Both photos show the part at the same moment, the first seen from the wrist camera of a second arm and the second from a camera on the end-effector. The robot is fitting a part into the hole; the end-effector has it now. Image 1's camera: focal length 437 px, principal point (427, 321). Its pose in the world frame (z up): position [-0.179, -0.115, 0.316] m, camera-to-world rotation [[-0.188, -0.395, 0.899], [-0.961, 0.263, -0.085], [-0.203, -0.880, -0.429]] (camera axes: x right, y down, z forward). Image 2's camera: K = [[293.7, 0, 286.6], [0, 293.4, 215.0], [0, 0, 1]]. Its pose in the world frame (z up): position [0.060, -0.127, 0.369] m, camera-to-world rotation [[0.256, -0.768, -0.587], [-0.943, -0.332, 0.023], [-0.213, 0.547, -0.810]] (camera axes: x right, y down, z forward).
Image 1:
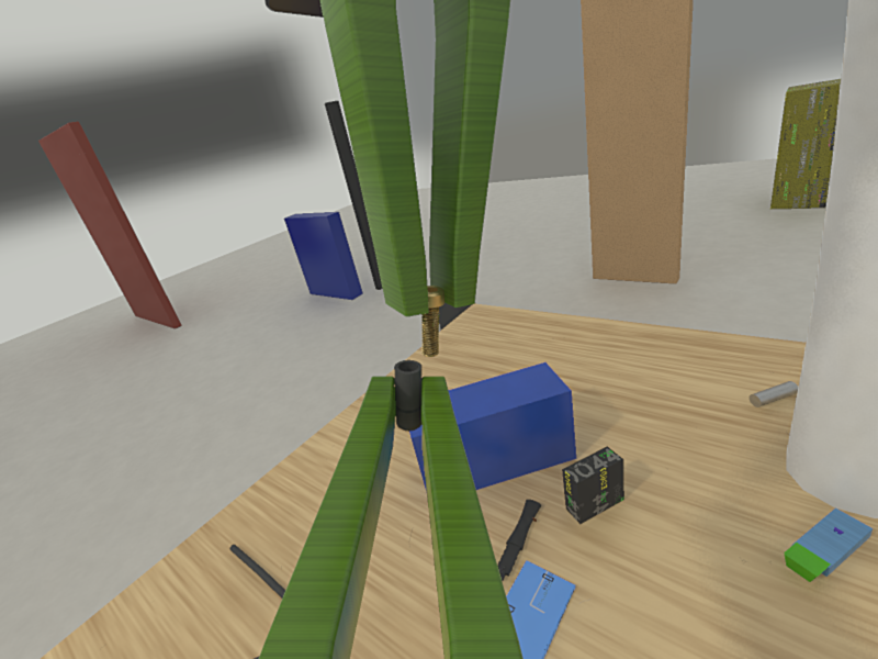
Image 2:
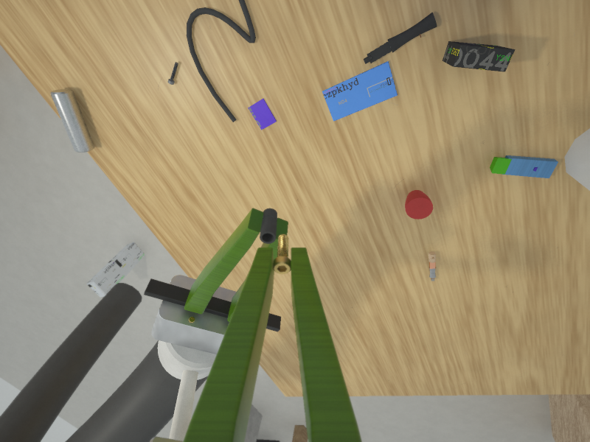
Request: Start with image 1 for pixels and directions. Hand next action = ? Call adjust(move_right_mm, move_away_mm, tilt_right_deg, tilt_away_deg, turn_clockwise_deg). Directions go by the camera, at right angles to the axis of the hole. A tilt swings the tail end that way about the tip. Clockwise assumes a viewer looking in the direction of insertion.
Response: adjust(-7.7, -5.4, 0, 1, 0)
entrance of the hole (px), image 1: (408, 366)
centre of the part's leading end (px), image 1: (430, 353)
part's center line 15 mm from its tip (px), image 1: (430, 313)
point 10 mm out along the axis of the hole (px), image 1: (407, 339)
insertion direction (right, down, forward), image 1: [0.00, 0.92, 0.40]
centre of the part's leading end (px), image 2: (283, 238)
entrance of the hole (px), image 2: (267, 237)
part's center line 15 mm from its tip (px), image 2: (282, 257)
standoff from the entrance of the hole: 2 mm
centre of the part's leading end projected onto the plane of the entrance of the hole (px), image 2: (283, 235)
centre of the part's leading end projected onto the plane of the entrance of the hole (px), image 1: (430, 358)
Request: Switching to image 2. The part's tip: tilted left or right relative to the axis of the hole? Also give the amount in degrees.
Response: 1 degree right
